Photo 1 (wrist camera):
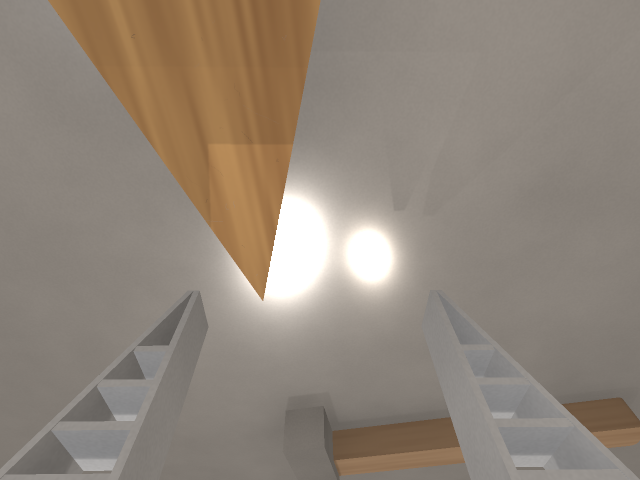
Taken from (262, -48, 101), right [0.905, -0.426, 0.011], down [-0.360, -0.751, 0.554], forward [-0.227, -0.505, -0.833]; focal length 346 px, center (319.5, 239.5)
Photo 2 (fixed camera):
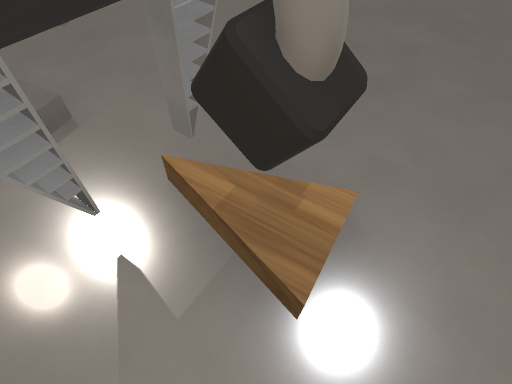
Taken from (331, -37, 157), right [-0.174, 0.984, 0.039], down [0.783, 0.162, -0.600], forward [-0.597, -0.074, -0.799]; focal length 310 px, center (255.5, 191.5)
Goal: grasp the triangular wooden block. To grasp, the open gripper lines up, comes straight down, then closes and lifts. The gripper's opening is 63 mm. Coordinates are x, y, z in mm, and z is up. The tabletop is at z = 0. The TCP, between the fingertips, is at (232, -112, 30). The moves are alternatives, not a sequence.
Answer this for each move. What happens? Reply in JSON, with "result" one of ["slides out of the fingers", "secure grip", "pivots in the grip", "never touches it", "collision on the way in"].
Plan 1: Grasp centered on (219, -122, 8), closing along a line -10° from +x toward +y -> {"result": "never touches it"}
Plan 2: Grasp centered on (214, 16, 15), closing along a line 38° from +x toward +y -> {"result": "never touches it"}
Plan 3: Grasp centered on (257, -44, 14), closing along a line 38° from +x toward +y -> {"result": "collision on the way in"}
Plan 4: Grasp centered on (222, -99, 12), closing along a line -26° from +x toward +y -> {"result": "secure grip"}
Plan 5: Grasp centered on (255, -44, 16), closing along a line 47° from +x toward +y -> {"result": "collision on the way in"}
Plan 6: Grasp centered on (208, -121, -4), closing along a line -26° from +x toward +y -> {"result": "collision on the way in"}
